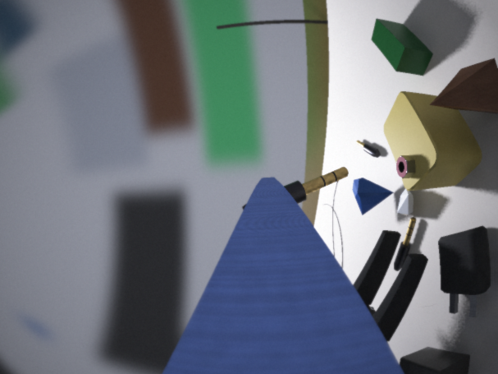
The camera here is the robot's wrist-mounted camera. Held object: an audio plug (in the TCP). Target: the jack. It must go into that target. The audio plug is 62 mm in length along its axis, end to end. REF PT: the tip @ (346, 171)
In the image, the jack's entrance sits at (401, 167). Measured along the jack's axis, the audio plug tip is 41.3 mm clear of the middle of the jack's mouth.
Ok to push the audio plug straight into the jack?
No. Tilt the audio plug's back end 17° toward the top of the picture and 11° to the far side, pivoting on its tip. Move the audio plug 0.001 m toward the top of the picture and 0.002 m to the far side. Then guide it straight in.

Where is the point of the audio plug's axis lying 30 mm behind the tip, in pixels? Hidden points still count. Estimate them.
(301, 190)

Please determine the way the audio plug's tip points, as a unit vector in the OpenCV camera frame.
[0.93, -0.36, 0.05]

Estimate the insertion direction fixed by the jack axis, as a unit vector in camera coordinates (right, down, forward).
[0.99, -0.06, -0.13]

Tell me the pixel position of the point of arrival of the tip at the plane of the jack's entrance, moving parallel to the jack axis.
(403, 168)

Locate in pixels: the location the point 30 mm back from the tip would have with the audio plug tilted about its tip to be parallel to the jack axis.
(295, 173)

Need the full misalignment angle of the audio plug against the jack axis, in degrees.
20°

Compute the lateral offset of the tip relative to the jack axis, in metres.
0.003 m
